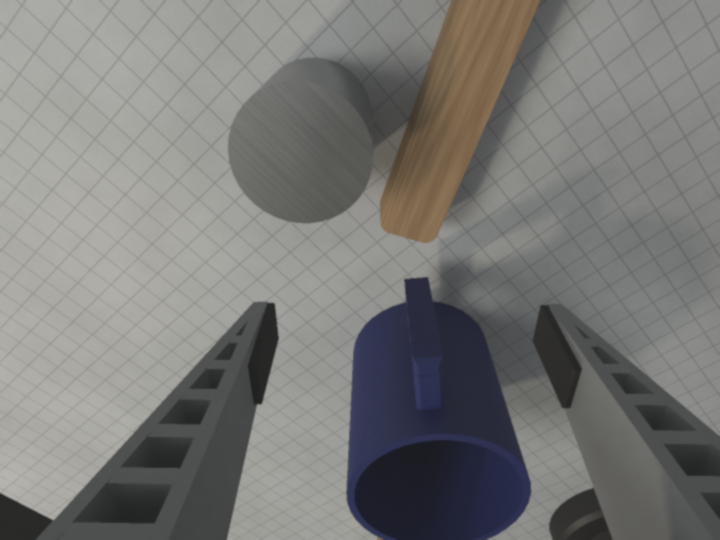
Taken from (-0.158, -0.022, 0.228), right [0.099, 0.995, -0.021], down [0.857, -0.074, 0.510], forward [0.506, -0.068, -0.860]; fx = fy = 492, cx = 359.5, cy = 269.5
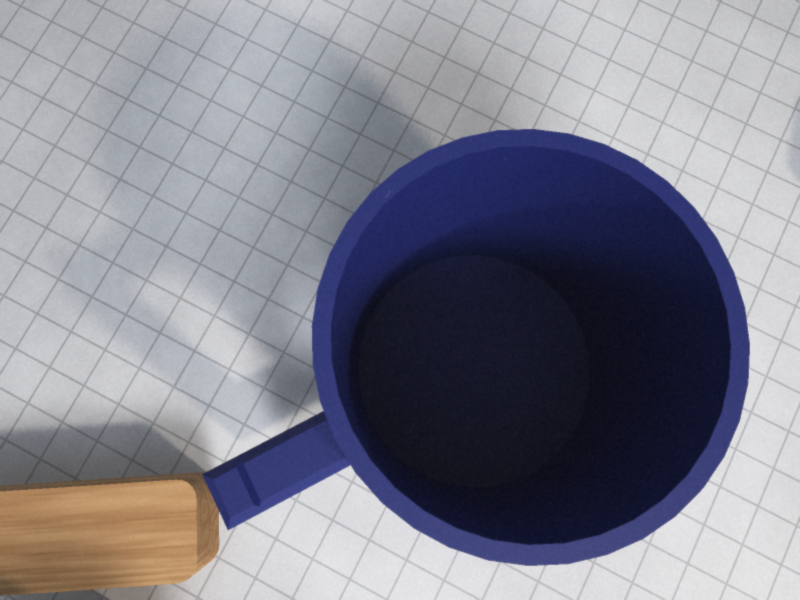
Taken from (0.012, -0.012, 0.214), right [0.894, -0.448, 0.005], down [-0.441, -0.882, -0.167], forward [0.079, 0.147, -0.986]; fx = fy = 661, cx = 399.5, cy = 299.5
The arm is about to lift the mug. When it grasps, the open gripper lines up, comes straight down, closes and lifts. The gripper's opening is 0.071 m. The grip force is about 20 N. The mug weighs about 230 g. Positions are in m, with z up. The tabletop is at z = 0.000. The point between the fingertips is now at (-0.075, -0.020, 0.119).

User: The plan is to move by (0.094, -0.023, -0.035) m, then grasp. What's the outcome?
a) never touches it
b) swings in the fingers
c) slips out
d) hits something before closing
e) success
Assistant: e

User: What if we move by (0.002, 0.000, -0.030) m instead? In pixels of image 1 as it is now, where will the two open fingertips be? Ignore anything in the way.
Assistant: (293, 271) and (509, 272)

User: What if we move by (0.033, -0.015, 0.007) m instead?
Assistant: (246, 426) and (483, 429)

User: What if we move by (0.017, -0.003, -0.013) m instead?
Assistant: (283, 341) and (508, 343)

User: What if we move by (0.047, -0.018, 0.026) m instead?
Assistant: (230, 511) and (482, 516)

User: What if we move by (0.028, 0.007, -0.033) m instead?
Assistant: (326, 327) and (524, 329)

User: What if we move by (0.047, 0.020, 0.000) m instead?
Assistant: (364, 432) and (587, 435)

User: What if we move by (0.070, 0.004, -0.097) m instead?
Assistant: (341, 316) and (478, 317)
